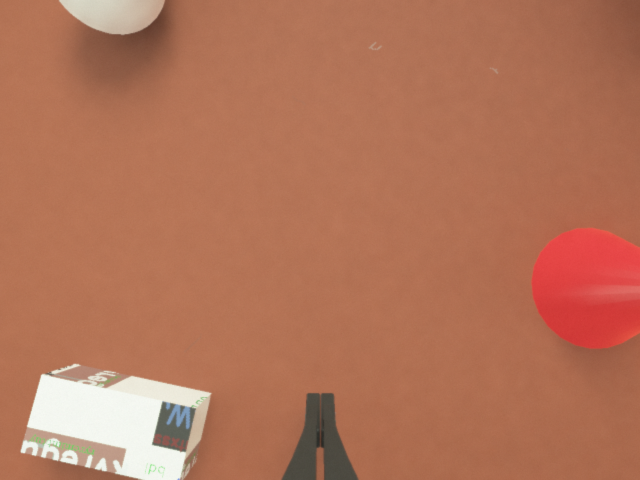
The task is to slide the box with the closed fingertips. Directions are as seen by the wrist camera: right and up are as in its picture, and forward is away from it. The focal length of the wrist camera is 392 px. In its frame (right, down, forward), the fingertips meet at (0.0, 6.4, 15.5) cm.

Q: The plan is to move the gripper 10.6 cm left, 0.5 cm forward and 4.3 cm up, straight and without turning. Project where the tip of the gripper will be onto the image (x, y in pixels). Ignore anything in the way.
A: (59, 289)

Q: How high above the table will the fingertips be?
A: 1.5 cm

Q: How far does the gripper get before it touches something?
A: All the way
